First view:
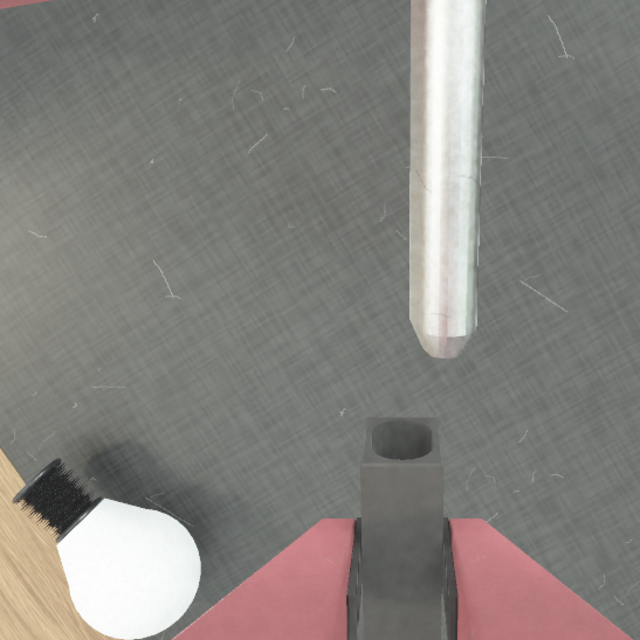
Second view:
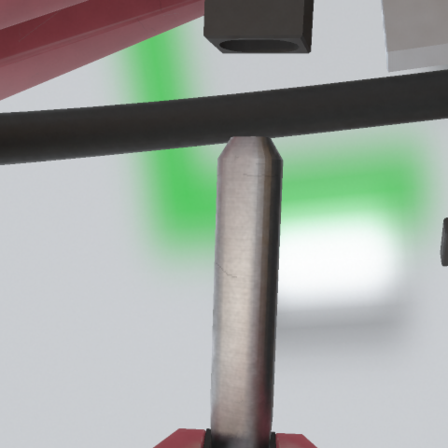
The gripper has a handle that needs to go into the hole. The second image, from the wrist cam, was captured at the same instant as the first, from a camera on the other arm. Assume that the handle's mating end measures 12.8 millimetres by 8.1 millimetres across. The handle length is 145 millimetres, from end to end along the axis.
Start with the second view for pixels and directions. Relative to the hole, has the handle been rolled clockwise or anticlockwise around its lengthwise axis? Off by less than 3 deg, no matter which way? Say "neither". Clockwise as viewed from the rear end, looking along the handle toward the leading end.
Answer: anticlockwise

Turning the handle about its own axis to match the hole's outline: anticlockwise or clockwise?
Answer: clockwise

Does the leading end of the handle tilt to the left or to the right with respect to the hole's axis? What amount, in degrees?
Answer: left, 0.6 deg

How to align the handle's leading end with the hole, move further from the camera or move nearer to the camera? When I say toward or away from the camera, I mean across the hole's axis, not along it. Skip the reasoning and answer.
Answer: nearer
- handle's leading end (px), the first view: (441, 349)
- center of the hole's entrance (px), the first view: (402, 438)
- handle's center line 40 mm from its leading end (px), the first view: (446, 58)
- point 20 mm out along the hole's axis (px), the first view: (402, 313)
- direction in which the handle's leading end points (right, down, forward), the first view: [0.00, 0.95, 0.30]
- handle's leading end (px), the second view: (250, 137)
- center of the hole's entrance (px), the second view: (259, 46)
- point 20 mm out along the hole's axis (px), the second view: (253, 163)
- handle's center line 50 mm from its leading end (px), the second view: (241, 399)
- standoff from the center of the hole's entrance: 15.1 mm
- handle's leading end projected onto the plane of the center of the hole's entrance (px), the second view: (254, 53)
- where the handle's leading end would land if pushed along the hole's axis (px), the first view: (440, 444)

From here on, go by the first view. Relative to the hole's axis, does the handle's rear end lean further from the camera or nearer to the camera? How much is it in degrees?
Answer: further, 0.6 deg
